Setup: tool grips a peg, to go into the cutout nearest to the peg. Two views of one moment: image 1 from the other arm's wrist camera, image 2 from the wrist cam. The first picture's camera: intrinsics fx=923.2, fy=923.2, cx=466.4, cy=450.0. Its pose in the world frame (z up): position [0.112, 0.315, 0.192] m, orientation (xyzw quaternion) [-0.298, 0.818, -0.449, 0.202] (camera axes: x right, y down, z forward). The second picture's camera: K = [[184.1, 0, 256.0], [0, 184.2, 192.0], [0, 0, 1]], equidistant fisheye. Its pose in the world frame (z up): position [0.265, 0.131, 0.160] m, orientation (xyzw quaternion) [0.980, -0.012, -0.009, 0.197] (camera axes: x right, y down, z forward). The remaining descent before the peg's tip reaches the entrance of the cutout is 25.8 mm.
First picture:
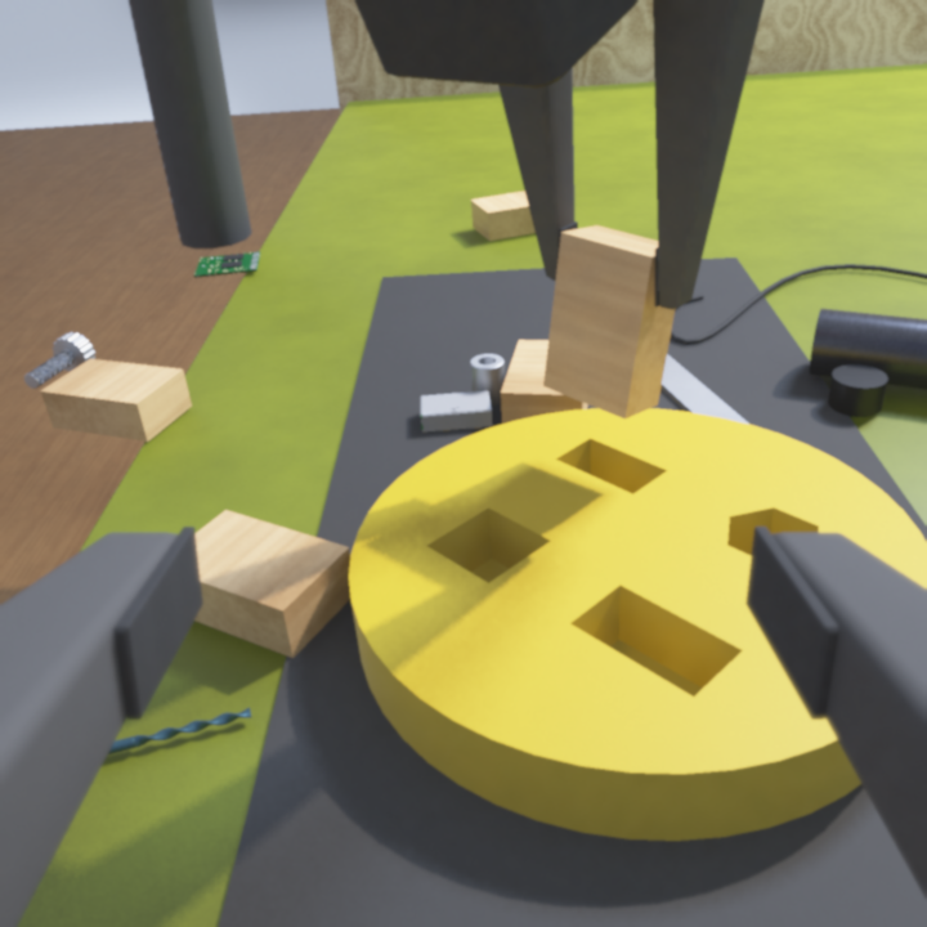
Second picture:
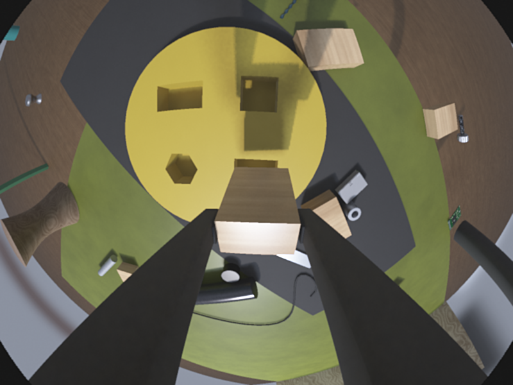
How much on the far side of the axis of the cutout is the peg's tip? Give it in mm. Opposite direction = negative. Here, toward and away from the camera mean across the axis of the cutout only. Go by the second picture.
-1.2

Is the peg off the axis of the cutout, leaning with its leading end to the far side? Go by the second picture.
no

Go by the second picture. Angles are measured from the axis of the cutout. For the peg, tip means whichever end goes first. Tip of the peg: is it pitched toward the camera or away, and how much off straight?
Toward, 9°

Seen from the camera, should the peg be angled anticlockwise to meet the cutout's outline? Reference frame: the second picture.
No
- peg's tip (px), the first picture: (599, 395)
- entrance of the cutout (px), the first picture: (610, 464)
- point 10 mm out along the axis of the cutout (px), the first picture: (611, 439)
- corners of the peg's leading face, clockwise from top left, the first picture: (543, 386), (576, 374), (657, 405), (625, 419)
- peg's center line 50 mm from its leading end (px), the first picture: (622, 243)
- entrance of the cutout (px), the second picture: (255, 171)
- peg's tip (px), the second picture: (261, 180)
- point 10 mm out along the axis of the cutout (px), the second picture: (255, 175)
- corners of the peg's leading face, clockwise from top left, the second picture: (234, 167), (288, 168), (286, 193), (236, 192)
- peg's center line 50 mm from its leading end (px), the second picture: (257, 238)
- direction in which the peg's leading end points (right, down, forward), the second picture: [0.06, -0.52, 0.85]
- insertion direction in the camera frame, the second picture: [0.01, -0.39, 0.92]
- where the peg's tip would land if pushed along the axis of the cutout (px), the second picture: (260, 169)
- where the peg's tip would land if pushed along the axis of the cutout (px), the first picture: (598, 462)

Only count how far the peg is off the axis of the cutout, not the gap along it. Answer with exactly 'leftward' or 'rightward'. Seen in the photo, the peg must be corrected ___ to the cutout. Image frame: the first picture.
rightward
